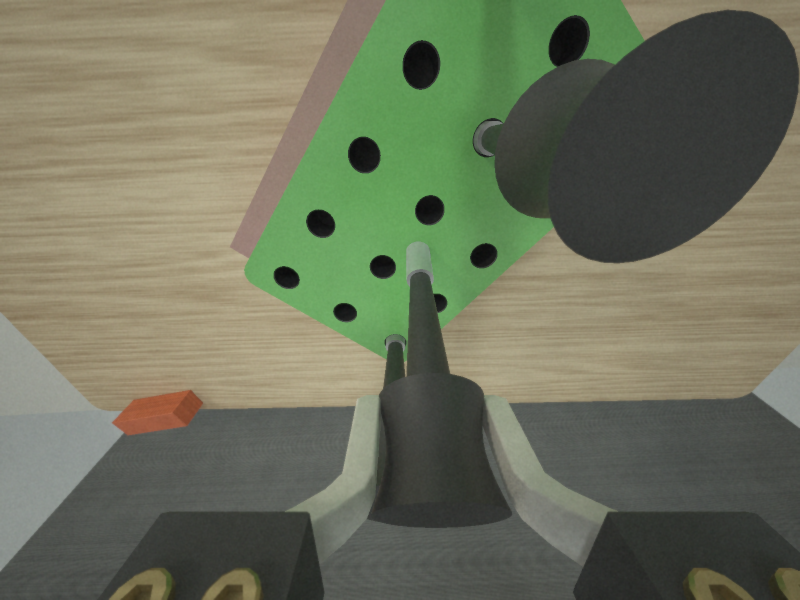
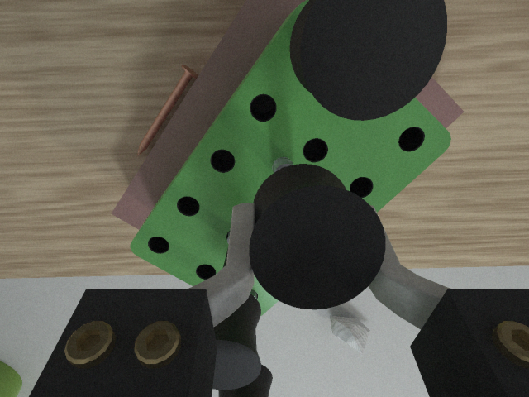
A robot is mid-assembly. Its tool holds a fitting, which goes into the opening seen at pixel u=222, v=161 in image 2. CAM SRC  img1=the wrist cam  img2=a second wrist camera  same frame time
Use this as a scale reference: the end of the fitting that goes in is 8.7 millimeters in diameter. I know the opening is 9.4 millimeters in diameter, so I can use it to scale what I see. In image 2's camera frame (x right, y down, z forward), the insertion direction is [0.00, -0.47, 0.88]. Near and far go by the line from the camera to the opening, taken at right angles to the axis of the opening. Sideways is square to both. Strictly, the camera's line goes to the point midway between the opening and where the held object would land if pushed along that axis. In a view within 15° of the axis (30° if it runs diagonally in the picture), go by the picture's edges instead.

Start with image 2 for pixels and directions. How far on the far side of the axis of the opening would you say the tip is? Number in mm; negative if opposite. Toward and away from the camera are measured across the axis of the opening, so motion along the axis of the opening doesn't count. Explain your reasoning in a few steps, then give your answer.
Image 2: tip at x=282, y=167, opening at x=222, y=161
Image 1: tip at x=417, y=251, opening at x=483, y=256
Let g be the gap along the axis, d the offset away from image 2's camera, and s the offset to the right in image 2
s ≈ 24.9 mm
In image 2 it looks -5.6 mm out along the axis: 0.36 g + 0.9 d - 0.25 s = -5.6
In image 1 it looks -14.5 mm out along the axis: 0.48 g - 0.65 d - 0.59 s = -14.5
Solving: g = 0.9 mm, d = 0.3 mm
=> 0.3

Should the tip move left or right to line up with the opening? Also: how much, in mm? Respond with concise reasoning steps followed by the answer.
Tip at x=282, y=167, opening at x=222, y=161
Gap along the axis ≈ 0.9 mm
Pushed straight in, it lands at x=282, y=166
Its miss has a component of 60.2 px right
Scale that way ≈ 2.41 px/mm
Offset = 60.2 / 2.41 = 25.0 mm
=> 25.0 mm left

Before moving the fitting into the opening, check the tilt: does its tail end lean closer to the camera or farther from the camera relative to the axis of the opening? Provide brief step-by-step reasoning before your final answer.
Tip at x=282, y=167
50 mm back along its center line: x=297, y=202
If it were straight, that would be at x=294, y=236
The difference has a component of 31.7 px closer to the camera
At about 3.31 px/mm, that's 31.7 / 3.31 = 9.6 mm
Its tail end leans asin(9.6 / 50) = 11° that way, so its tip points farther from the camera
=> closer
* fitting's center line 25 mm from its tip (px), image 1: x=421, y=297
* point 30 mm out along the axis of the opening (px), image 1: x=511, y=298
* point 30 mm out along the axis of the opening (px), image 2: x=212, y=193
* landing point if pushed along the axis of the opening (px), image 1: x=417, y=250
